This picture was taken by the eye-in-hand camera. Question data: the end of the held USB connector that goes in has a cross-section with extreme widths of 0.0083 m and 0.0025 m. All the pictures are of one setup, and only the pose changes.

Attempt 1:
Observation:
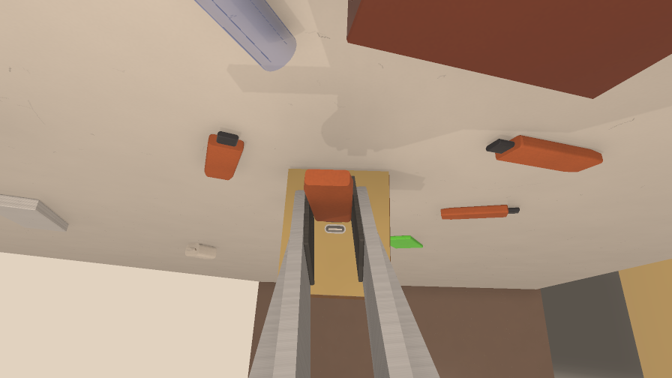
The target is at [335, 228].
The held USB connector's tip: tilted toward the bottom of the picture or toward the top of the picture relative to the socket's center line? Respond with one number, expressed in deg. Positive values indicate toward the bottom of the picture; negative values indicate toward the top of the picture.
0.0
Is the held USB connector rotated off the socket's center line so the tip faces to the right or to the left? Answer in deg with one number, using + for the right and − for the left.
0.0
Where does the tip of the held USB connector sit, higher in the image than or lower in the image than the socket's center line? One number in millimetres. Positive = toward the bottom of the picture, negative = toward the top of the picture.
0
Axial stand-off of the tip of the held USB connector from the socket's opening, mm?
Hard to tell from nearly end-on: roughly 13 to 29 mm. A side view would help.

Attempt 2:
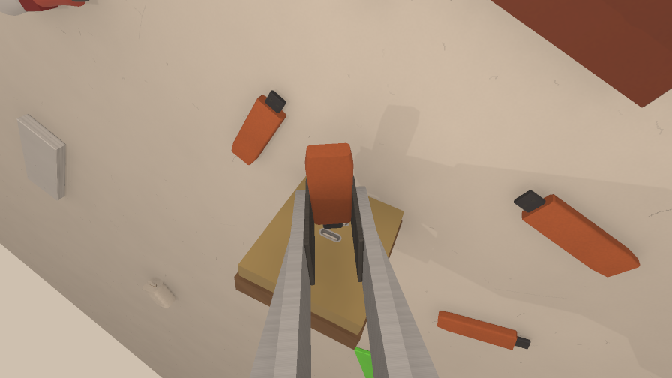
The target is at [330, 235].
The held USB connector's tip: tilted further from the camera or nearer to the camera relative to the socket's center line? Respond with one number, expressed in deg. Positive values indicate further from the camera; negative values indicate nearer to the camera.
13.0
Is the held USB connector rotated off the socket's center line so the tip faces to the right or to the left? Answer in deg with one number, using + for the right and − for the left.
7.7
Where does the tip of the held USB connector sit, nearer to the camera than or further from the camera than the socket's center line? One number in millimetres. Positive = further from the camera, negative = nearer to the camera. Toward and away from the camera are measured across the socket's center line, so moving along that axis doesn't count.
0
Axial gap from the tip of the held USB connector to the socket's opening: 7 mm

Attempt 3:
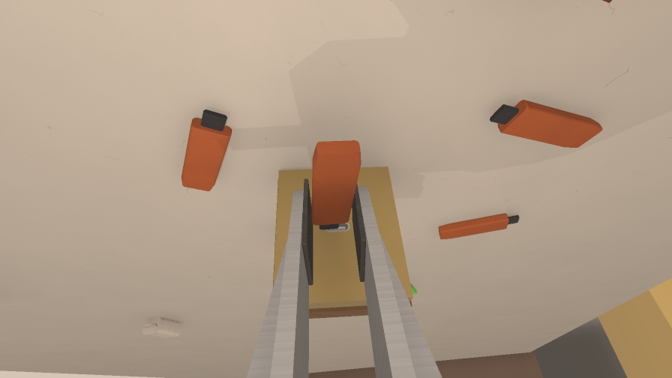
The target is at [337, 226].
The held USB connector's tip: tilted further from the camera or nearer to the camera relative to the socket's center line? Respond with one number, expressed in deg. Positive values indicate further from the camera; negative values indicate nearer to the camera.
-1.1
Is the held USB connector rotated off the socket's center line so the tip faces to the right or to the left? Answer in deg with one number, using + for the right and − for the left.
-2.7
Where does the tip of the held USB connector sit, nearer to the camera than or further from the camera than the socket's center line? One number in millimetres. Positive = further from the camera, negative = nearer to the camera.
0
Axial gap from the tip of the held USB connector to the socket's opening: 0 mm

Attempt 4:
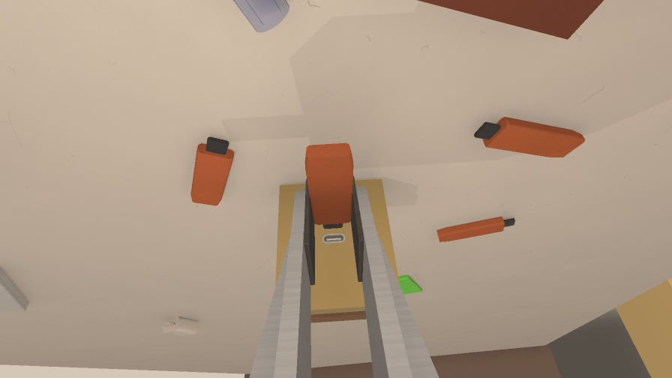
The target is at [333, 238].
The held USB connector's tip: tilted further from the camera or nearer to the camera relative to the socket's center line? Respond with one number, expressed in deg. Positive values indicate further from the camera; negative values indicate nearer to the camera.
0.0
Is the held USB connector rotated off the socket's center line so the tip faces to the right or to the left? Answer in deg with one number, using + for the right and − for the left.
0.0
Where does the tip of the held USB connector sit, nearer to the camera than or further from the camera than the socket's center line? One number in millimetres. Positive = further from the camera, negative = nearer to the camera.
0
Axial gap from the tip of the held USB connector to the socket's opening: 13 mm
